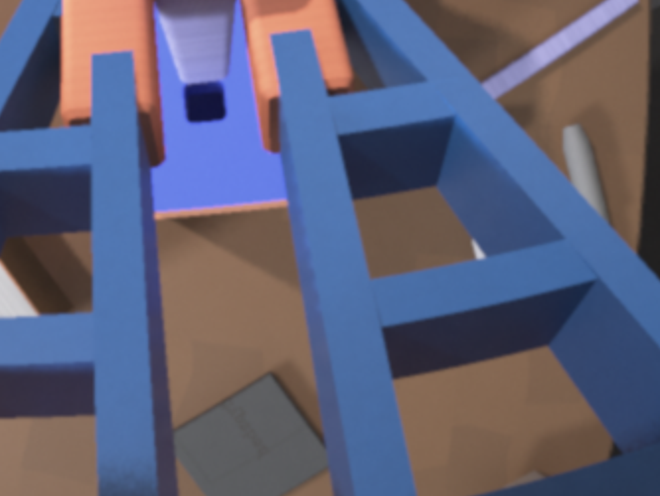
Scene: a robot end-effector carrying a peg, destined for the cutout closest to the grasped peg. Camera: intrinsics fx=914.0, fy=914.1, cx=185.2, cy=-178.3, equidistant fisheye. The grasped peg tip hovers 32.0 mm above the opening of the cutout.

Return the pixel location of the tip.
(203, 56)
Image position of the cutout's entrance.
(204, 101)
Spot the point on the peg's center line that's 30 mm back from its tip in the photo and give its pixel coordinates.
(198, 19)
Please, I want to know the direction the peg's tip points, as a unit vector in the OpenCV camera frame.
[0.03, 0.39, 0.92]
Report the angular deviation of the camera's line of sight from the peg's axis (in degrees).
8°
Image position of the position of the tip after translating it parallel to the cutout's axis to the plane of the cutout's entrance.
(205, 82)
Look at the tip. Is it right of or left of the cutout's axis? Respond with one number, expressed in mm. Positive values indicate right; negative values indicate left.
0.2
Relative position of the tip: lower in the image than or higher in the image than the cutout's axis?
Higher
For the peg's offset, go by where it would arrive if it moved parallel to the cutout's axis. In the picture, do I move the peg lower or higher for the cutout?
Move it lower in the picture.
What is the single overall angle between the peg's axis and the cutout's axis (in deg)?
0°
